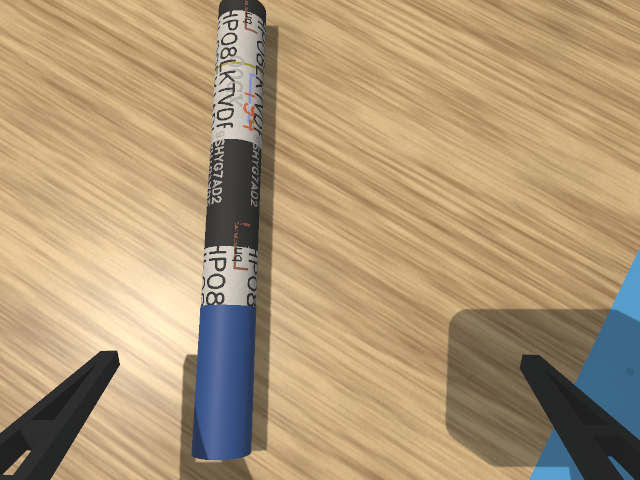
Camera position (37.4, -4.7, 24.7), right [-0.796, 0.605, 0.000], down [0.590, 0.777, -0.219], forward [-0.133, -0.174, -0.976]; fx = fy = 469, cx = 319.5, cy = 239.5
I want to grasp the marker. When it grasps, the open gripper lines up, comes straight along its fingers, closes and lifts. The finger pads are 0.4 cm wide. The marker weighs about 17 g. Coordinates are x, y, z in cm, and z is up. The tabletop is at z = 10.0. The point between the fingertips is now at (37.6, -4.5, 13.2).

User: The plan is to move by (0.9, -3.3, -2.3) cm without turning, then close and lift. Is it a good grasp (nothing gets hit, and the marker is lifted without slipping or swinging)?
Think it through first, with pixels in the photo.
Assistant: Open fingertips: (65, 284) and (390, 287)
Their height above the table: 0.9 cm
Way in: clear.
The fingers overlap it by 1.0 cm from their tips.
Width at the pads: 1.5 cm
Once gripped, the pads press on it head-on.
Weight: about 17 g
Center of mass: (233, 210)
The pads can hold that.
Answer: Yes

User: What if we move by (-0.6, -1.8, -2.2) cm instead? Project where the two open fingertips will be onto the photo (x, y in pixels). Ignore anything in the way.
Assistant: (134, 291) and (462, 294)

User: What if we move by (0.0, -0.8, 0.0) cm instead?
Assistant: (100, 329) and (497, 333)
